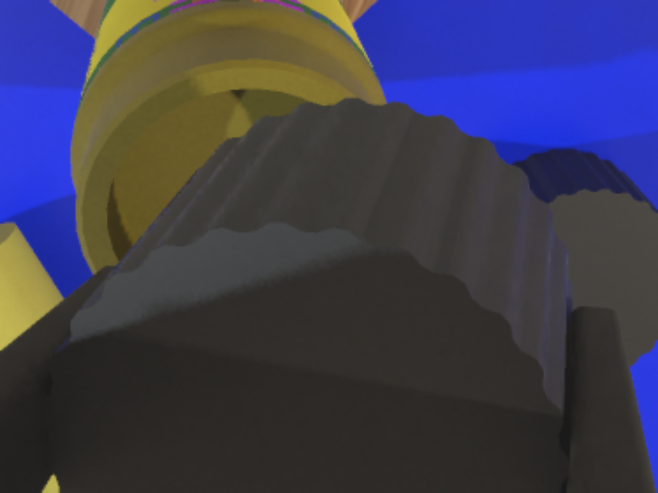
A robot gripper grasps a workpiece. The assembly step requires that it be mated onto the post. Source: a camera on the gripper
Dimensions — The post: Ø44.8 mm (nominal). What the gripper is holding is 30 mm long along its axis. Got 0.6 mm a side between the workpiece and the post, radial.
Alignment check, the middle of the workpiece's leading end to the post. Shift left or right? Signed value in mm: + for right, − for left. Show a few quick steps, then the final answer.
Leading end at (367, 289), post at (245, 208)
Gap along the axis ≈ 25.2 mm
Pushed straight on, it lands at (339, 196)
Its miss has a component of 95.0 px right
Scale that way ≈ 7.14 px/mm
Offset = 95.0 / 7.14 = 13.3 mm
=> -13.3
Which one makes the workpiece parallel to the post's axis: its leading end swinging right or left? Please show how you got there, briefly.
Leading end at (367, 289)
30 mm back along its center line: (303, 460)
If it were straight, that would be at (416, 455)
The difference has a component of 112.2 px left
At about 10.71 px/mm, that's 112.2 / 10.71 = 10.5 mm
Its rear end leans asin(10.5 / 30) = 20° that way, so its leading end points right
=> left
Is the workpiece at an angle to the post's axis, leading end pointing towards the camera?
no
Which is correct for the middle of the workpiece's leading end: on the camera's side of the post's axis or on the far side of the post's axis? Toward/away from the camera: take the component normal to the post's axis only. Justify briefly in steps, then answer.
Leading end at (367, 289), post at (245, 208)
Gap along the axis ≈ 25.2 mm
Pushed straight on, it lands at (339, 196)
Its miss has a component of 10.2 px away from the camera
Scale that way ≈ 6.15 px/mm
Offset = 10.2 / 6.15 = 1.7 mm
=> far side
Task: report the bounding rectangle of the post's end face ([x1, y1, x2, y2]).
[82, 68, 393, 339]
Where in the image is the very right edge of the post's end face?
(392, 173)
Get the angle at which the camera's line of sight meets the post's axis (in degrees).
28°
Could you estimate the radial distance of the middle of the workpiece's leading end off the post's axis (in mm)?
13.4 mm
